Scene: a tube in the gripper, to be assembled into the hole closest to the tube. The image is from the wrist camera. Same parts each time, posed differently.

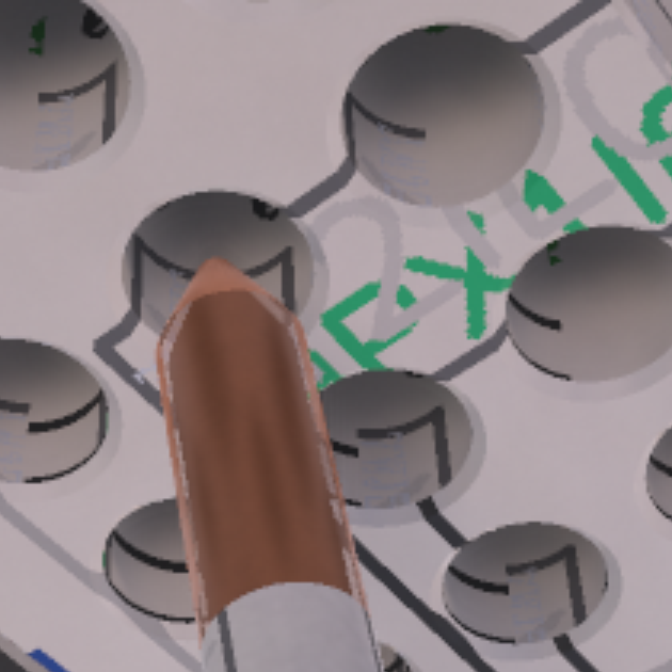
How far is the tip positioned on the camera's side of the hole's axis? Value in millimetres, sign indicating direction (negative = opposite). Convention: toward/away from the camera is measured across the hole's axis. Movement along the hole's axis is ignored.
4.9
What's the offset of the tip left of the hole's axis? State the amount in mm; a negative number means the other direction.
0.1
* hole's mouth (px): [218, 283]

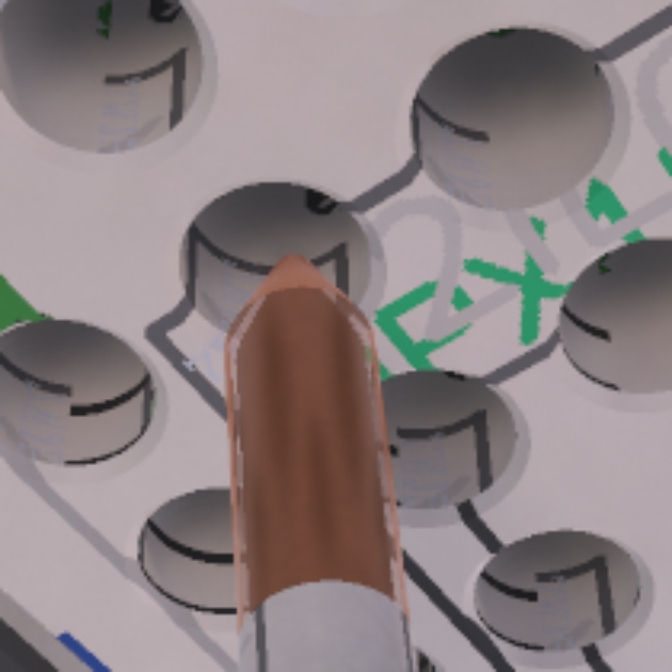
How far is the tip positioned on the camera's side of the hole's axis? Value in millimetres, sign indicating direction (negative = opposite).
4.4
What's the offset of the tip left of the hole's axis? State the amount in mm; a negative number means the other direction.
-1.0
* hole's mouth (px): [275, 274]

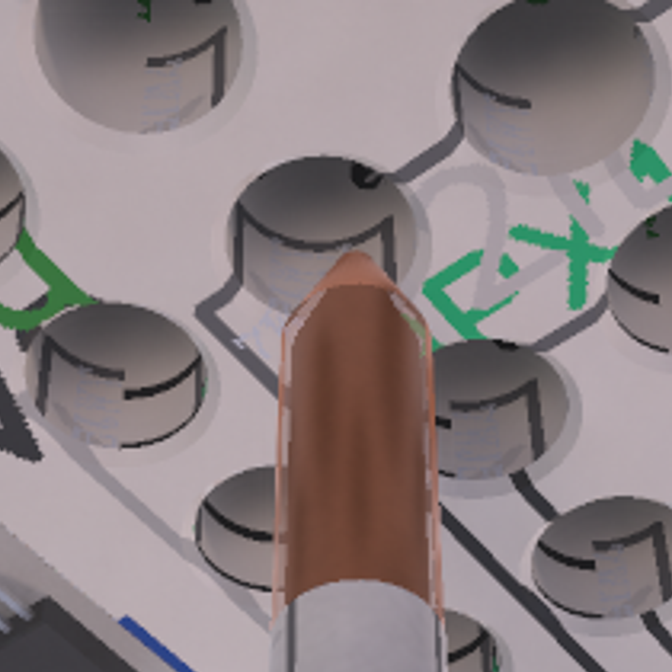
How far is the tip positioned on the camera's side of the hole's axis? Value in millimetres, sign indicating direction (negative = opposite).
3.9
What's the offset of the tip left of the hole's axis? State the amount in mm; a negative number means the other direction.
-2.0
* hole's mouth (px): [321, 249]

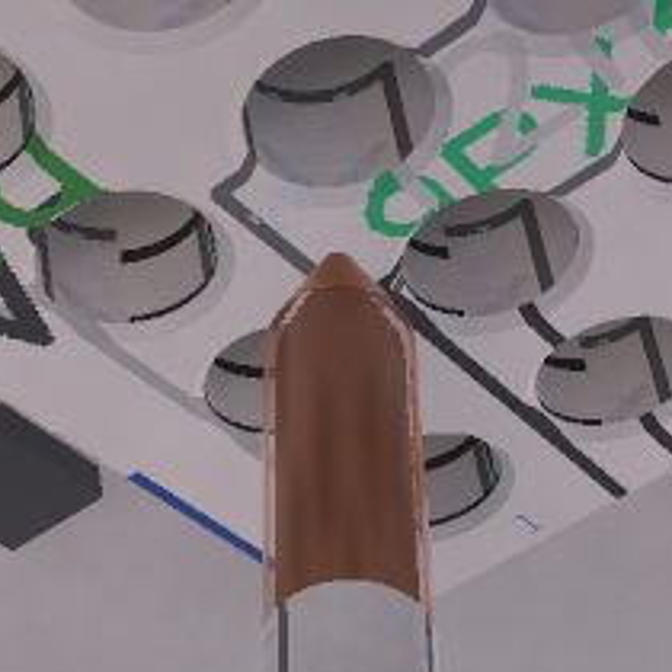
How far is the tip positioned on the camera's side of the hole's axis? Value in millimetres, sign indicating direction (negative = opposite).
-0.4
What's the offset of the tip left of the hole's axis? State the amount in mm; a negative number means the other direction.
1.9
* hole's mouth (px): [341, 125]
